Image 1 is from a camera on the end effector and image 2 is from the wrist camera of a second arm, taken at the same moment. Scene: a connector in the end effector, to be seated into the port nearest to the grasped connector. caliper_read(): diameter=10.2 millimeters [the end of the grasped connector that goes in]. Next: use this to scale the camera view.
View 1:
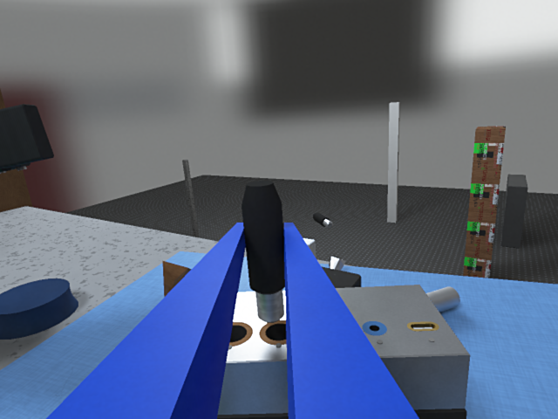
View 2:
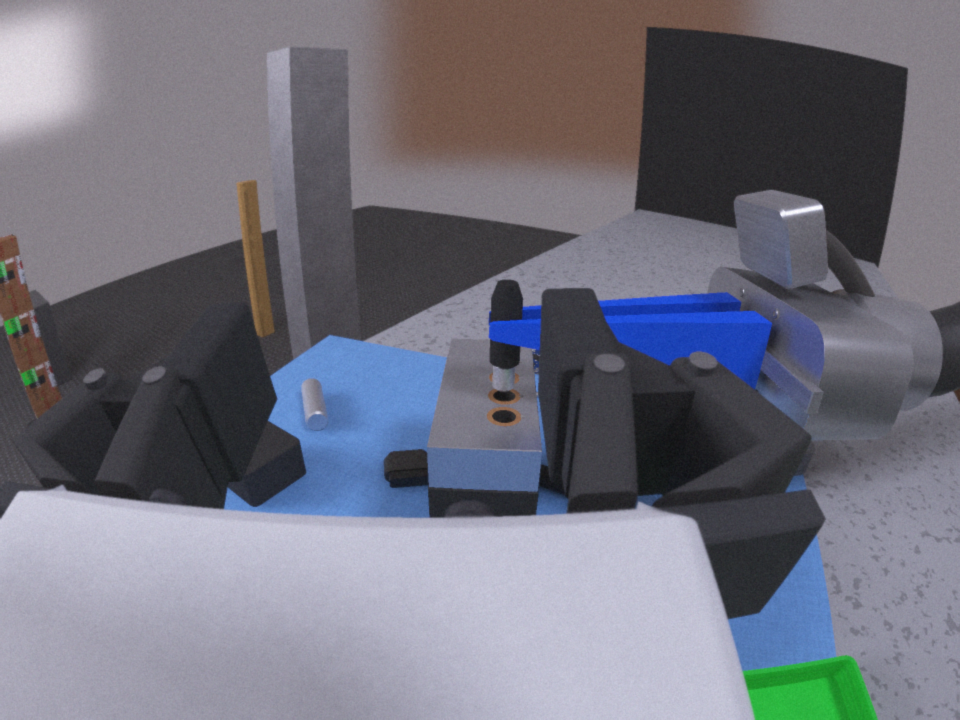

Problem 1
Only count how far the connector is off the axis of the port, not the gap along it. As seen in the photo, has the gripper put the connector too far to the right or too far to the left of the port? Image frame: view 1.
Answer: It has put it too far to the left.
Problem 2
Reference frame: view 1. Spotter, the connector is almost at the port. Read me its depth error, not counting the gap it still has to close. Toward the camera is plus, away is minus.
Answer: -1 mm
